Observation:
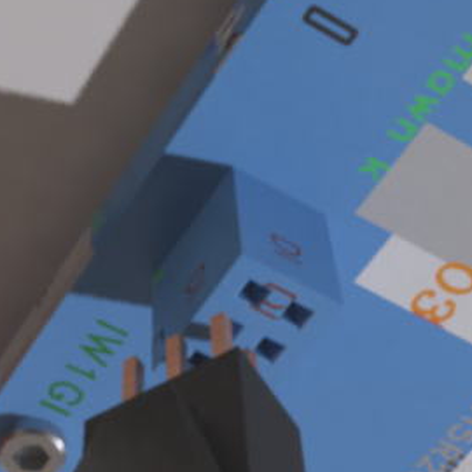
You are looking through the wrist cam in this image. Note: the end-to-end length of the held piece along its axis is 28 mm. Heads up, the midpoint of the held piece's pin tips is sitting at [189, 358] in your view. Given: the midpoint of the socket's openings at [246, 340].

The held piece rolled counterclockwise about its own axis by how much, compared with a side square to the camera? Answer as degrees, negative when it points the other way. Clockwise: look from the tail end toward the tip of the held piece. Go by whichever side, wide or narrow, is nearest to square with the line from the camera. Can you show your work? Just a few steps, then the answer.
Across its tip, its midline runs from [140, 383] to [240, 333]
Square to the camera, that would run from [131, 360] to [247, 356]
So it's rolled about 29° counterclockwise
Answer: 29

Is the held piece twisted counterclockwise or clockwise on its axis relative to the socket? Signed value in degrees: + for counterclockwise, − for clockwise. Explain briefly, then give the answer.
Across its tip, its midline runs from [140, 383] to [240, 333]
Matched to the socket, that would run from [159, 397] to [220, 318]
So it's rolled about 27° clockwise
Answer: -27

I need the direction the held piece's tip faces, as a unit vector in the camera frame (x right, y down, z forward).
[0.00, -0.55, 0.83]

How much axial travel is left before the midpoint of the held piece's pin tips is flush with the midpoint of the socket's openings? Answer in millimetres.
1.7 mm

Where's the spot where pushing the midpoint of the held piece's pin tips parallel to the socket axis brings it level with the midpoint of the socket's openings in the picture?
[189, 343]
